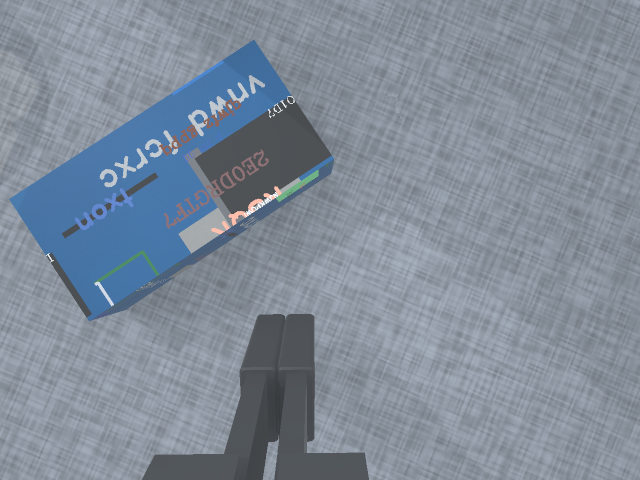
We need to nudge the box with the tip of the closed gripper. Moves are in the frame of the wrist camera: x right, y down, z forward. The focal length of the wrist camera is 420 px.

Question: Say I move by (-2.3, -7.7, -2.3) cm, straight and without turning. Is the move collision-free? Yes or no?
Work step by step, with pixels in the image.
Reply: Path of the gripper's tip: (286, 344) to (198, 91)
Height above the table: 1.9 cm to 4.4 cm
Nothing is in the way.
Answer: Yes

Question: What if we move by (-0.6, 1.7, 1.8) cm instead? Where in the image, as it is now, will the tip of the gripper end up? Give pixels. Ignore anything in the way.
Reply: (274, 376)

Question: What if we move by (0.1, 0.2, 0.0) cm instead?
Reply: (287, 351)
